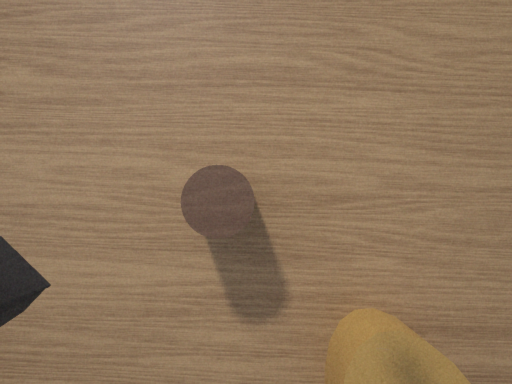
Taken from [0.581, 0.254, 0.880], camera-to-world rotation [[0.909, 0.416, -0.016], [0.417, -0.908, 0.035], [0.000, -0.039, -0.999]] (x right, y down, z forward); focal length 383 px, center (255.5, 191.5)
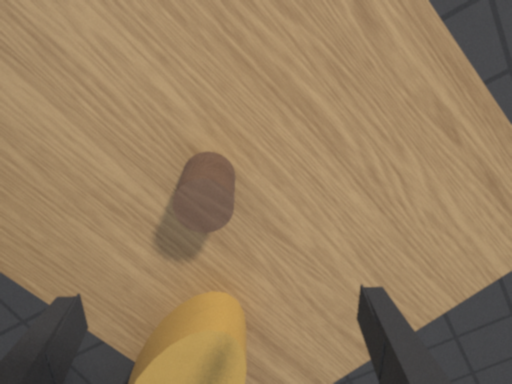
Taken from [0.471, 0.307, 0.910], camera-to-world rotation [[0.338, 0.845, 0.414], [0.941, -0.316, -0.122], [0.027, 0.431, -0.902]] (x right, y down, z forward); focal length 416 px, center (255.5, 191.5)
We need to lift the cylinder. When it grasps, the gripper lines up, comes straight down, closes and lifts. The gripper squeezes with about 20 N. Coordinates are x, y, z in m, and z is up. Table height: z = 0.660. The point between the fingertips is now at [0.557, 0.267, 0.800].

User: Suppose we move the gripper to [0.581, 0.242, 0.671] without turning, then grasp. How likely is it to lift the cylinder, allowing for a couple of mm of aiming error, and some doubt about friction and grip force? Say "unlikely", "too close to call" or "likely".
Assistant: too close to call
